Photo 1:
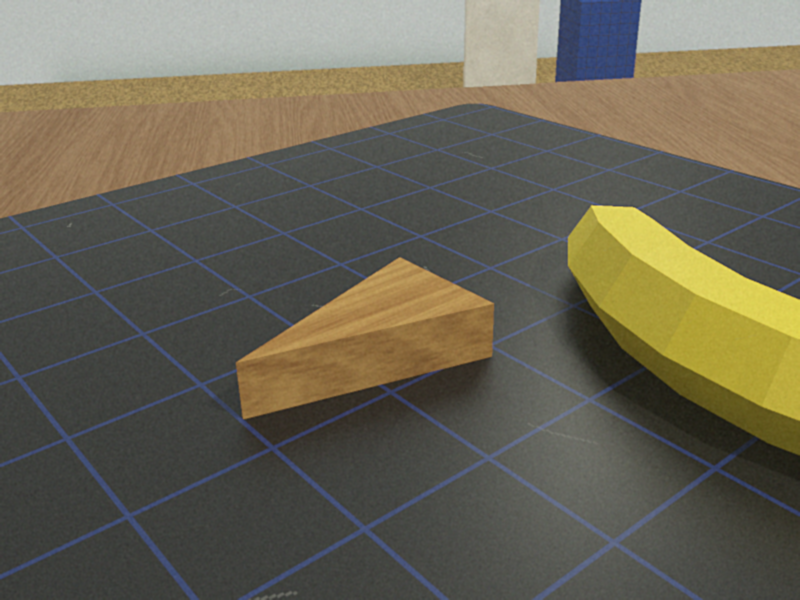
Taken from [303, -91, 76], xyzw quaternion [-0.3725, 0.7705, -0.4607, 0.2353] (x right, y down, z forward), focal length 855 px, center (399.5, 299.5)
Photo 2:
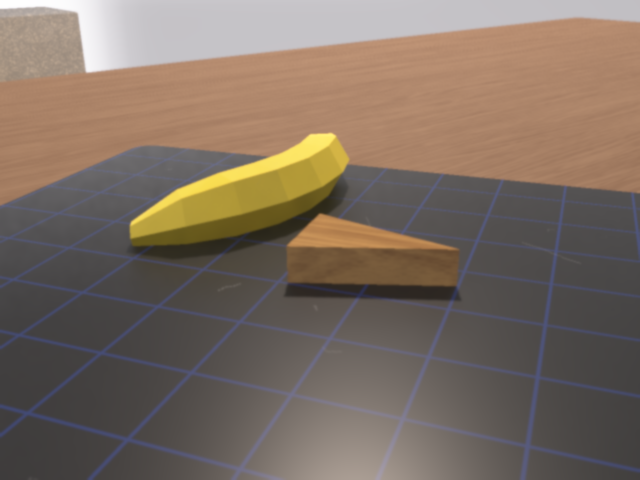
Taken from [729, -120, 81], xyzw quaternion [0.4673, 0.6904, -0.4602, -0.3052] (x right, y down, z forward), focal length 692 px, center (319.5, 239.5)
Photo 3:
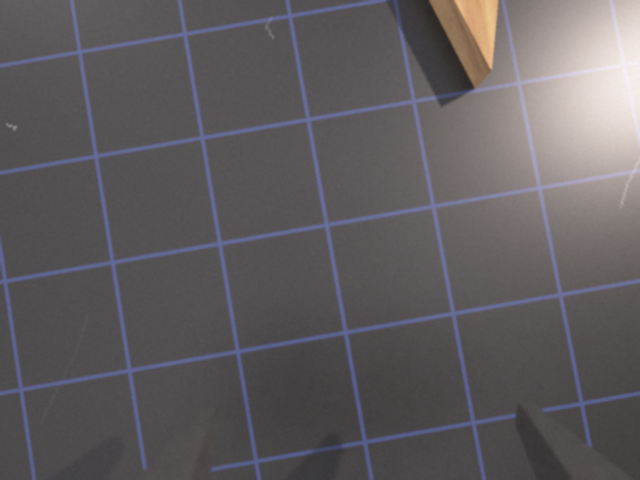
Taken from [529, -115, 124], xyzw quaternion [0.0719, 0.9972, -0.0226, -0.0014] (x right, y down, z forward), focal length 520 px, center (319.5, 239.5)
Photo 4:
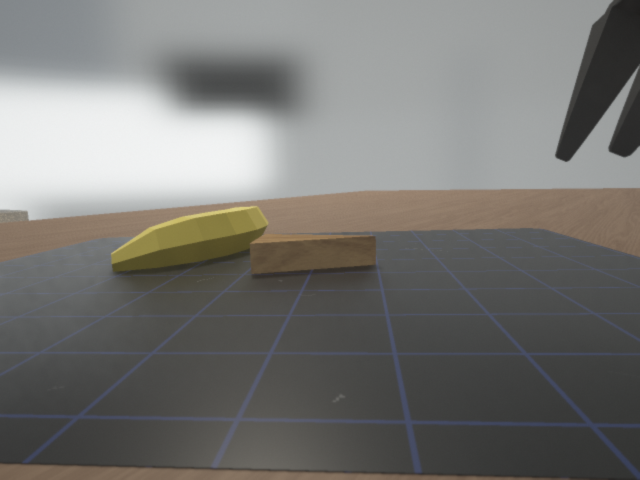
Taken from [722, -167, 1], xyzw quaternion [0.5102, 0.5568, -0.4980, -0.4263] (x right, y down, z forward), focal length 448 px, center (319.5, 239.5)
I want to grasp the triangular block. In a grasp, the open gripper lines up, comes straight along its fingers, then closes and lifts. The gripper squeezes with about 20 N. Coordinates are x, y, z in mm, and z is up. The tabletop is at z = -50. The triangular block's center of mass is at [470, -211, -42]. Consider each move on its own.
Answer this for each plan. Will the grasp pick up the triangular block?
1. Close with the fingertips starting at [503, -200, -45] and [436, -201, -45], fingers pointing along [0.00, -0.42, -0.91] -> Yes
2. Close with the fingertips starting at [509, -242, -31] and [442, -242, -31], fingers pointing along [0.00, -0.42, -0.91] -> No
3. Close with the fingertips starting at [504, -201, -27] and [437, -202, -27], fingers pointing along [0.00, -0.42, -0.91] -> No
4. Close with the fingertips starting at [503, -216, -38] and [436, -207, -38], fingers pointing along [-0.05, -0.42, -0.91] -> Yes
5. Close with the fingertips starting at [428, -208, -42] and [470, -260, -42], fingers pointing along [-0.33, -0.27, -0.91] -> No
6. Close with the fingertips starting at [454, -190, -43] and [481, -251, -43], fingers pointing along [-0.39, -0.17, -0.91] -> No
